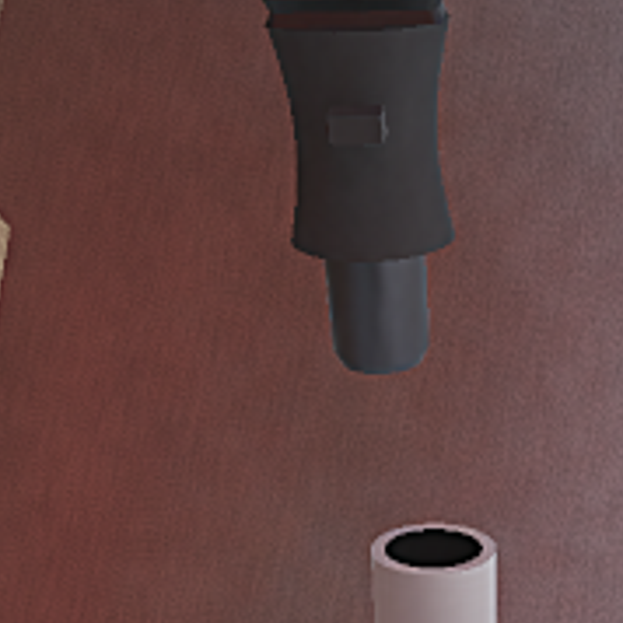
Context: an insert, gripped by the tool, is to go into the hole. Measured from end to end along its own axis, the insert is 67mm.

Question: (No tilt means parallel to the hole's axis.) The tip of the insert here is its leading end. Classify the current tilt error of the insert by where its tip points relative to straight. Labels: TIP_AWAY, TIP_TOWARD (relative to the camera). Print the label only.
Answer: TIP_AWAY
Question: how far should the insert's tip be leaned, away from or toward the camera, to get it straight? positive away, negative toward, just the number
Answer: -7°
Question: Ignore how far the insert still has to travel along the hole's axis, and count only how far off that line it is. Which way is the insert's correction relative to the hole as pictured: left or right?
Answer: Right
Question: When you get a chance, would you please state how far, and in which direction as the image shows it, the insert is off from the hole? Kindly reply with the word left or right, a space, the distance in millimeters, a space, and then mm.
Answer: left 5.6 mm
